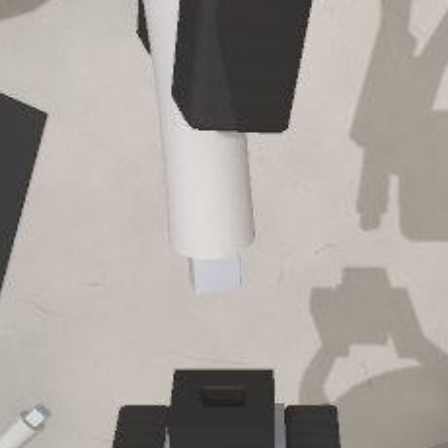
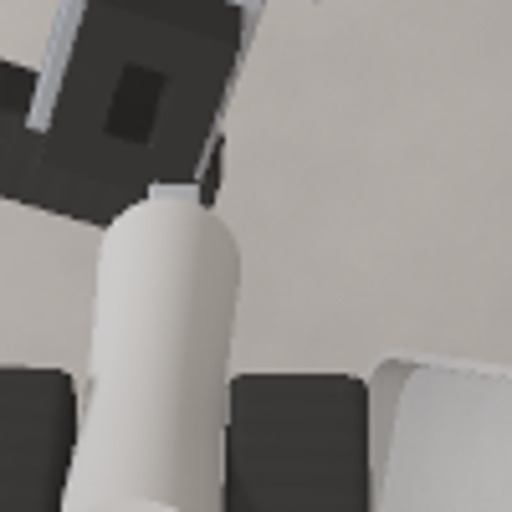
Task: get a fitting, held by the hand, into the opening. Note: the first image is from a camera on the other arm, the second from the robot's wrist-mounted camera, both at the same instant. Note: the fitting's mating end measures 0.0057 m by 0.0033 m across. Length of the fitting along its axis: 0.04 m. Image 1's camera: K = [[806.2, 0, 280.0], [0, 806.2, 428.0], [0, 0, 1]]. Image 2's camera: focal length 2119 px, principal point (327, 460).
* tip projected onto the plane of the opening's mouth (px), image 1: (222, 378)
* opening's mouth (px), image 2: (138, 106)
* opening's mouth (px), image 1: (222, 397)
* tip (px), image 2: (175, 219)
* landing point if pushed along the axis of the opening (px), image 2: (186, 119)
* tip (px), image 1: (215, 283)
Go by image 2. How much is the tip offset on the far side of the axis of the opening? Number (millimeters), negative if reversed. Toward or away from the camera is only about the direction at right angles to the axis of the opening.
0.4
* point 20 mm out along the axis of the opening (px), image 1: (213, 271)
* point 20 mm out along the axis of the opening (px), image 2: (117, 237)
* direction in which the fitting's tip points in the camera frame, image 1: [0.01, 0.70, 0.71]
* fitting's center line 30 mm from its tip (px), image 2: (147, 469)
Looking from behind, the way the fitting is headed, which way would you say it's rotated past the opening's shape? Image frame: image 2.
Counterclockwise.
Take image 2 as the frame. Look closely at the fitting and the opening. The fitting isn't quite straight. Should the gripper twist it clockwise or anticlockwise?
clockwise
